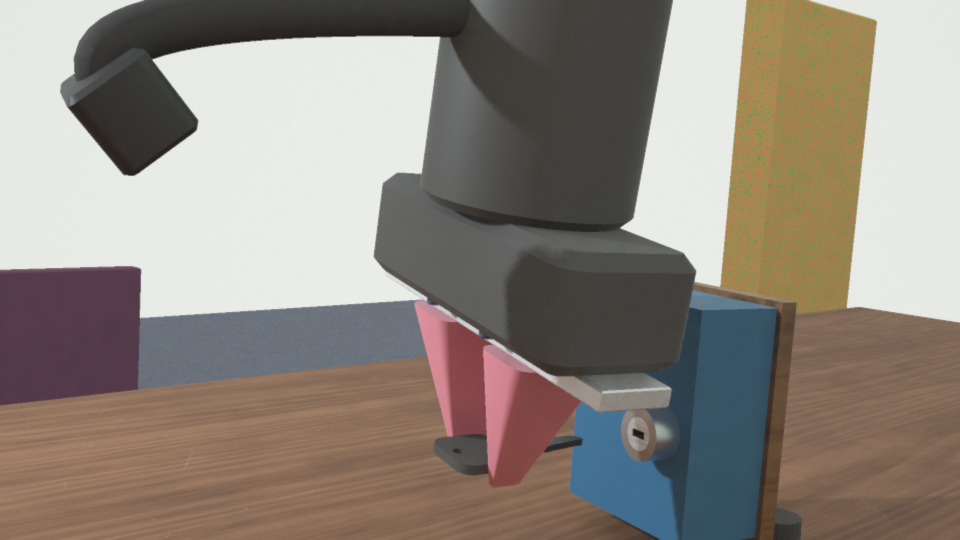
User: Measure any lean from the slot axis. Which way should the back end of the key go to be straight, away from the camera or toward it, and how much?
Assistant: Away from the camera, 3 degrees.
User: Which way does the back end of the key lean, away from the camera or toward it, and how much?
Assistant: Toward the camera, 3 degrees.
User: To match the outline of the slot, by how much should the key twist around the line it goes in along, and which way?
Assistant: Anticlockwise, 8°.
